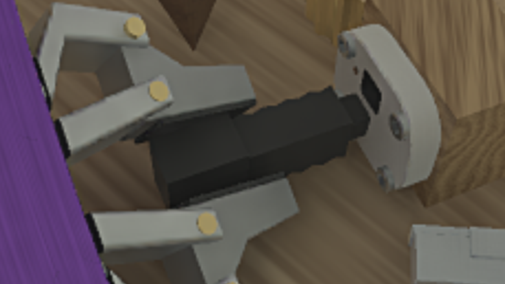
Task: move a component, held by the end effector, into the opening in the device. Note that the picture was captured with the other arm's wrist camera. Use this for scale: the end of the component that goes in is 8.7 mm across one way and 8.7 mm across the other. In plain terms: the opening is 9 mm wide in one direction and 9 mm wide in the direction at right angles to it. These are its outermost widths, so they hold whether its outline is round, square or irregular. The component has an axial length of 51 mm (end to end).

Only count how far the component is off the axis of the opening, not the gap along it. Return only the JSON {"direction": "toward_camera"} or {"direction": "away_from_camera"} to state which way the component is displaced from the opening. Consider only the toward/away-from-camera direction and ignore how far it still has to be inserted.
{"direction": "away_from_camera"}

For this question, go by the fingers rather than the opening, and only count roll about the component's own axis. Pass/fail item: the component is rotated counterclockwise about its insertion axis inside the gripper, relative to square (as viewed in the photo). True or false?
True

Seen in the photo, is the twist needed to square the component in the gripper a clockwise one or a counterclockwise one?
It's a clockwise twist.

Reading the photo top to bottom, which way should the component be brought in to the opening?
Toward the top

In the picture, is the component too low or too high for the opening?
It's too low in the picture.

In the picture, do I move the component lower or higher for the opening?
Move it higher in the picture.
